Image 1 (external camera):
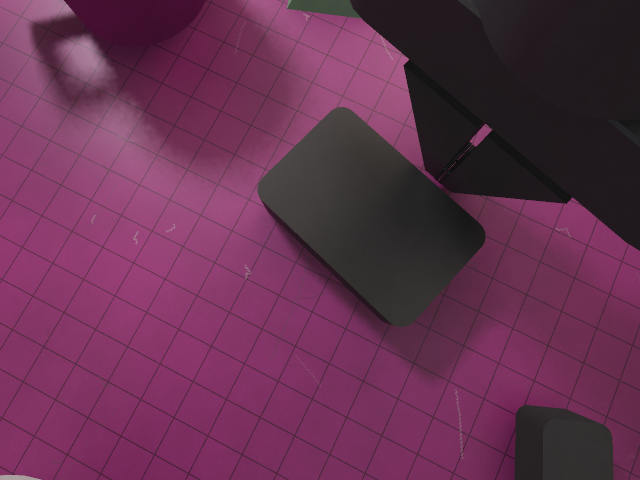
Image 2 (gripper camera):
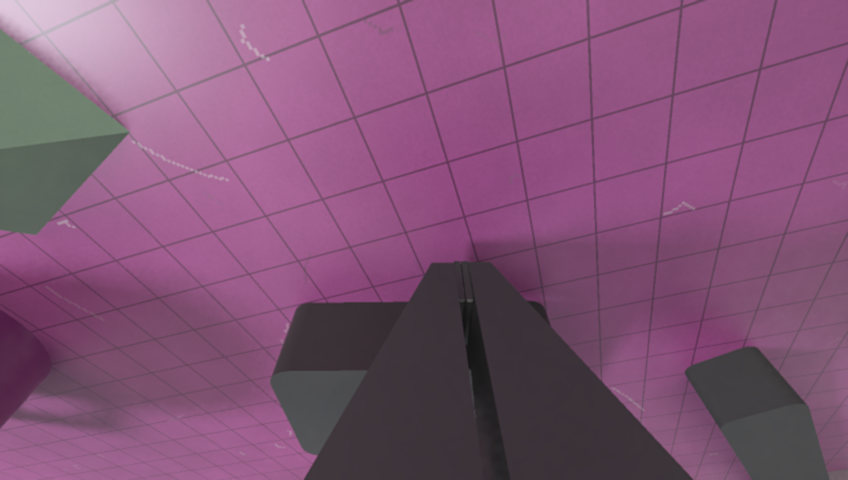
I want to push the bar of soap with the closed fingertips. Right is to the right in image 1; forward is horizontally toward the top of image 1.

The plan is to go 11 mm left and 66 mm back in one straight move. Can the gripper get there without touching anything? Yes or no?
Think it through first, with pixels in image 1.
Path of the gripper's tip: (449, 168) to (432, 309)
Height above the table: 9 mm to 9 mm
After 9 mm, a finger hits the bar of soap at (439, 189).
Answer: No
